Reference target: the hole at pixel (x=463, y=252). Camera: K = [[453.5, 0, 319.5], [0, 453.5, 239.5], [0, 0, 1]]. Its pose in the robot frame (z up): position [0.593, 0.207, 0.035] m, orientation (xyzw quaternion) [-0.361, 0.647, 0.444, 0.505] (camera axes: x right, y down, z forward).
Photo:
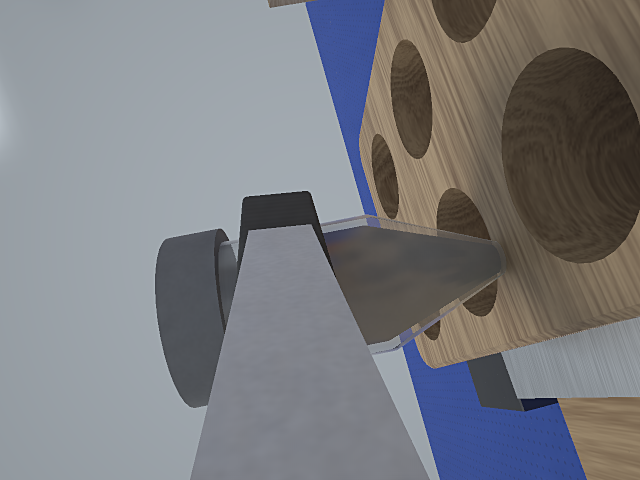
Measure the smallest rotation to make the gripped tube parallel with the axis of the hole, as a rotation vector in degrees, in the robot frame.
[2, -2, 0]
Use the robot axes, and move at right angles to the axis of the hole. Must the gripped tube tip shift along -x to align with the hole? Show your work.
Move down in the image ≈ -2.7 mm, along [-0.97, 0.23, 0.00]
Move farther from the camera ≈ 16.2 mm, along [0.23, 0.97, 0.00]
x: -2.7 × -0.97 + 16.2 × 0.23 = 6.3 mm
So: no
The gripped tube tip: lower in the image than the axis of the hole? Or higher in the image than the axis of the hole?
lower
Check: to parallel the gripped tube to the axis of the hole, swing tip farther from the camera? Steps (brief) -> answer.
Tip at (498, 257)
50 mm back along its center line: (236, 310)
If it were straight, that would be at (235, 317)
The difference has a component of 1.5 px farther from the camera
At about 0.65 px/mm, that's 1.5 / 0.65 = 2.3 mm
Its back end leans asin(2.3 / 50) = 3° that way, so its tip points closer to the camera
So: yes
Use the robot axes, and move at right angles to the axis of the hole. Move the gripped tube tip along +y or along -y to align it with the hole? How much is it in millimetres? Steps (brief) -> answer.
Move down in the image ≈ -2.7 mm, along [-0.97, 0.23, 0.00]
Move farther from the camera ≈ 16.2 mm, along [0.23, 0.97, 0.00]
y: -2.7 × 0.23 + 16.2 × 0.97 = 15.1 mm
So: 15.1 mm +y
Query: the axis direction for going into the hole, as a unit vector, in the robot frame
[0.00, 0.00, -1.00]
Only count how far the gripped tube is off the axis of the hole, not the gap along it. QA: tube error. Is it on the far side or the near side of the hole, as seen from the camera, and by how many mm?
Near side, 16.2 mm
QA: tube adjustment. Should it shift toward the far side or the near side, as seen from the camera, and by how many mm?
Far side, 16.2 mm
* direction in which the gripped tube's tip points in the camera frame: [0.98, -0.19, 0.05]
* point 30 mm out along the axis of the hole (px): (333, 281)
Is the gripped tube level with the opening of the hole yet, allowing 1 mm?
yes
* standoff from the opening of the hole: 0.3 mm
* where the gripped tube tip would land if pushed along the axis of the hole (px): (499, 257)
